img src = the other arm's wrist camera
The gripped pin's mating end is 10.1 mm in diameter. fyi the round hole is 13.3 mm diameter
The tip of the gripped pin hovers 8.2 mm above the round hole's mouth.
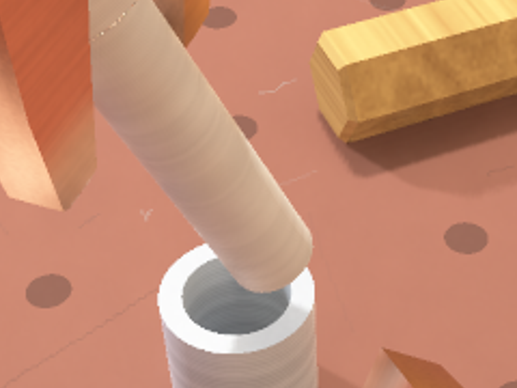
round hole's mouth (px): (236,293)
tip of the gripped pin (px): (271,254)
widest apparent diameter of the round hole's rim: 110 px
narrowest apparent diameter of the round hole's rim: 81 px
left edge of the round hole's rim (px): (181,298)
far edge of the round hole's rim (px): (233,253)
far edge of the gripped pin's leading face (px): (266,219)
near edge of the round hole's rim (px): (239,335)
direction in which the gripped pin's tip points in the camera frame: [0.34, 0.49, 0.80]
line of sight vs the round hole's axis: 42°
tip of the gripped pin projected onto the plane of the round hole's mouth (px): (275,301)
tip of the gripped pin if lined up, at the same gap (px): (231,245)
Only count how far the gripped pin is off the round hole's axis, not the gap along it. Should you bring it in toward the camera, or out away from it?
Out away from it
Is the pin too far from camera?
No
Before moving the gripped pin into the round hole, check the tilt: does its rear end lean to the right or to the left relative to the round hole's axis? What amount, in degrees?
left, 20°
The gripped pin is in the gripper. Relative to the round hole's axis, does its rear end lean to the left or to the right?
left
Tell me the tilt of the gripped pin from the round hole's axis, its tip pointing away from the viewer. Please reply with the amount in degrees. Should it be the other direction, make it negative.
9
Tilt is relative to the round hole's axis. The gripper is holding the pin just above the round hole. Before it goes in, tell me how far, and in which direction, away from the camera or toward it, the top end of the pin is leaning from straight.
9 degrees, toward the camera
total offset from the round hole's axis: 5 mm
